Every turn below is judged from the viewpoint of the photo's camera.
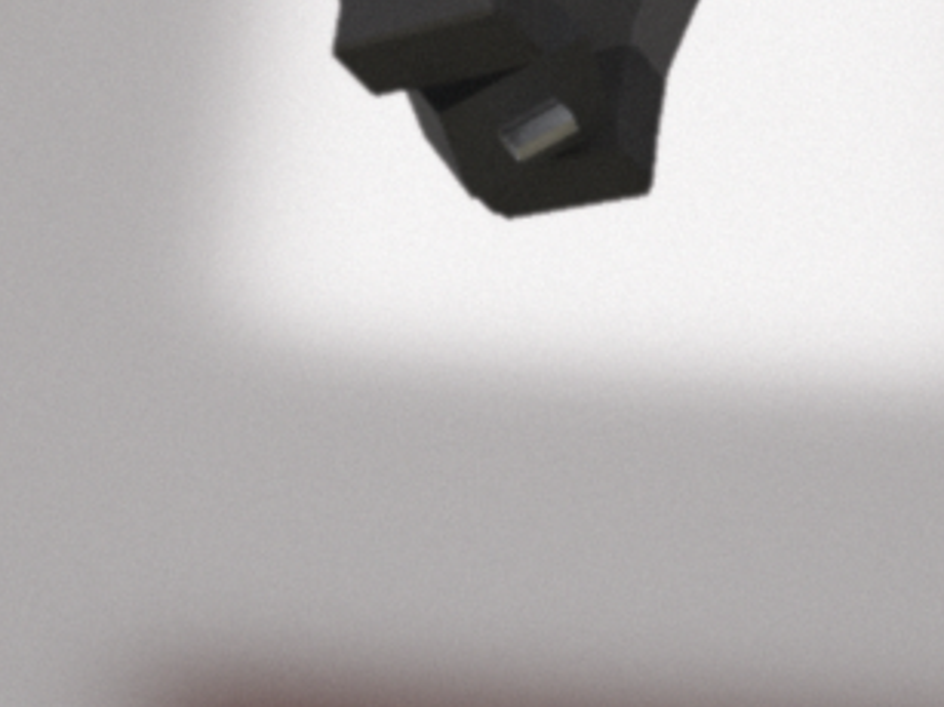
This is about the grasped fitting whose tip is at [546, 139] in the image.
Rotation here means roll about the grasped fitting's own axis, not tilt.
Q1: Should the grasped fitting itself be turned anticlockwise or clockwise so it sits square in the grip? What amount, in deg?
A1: Anticlockwise, 17°
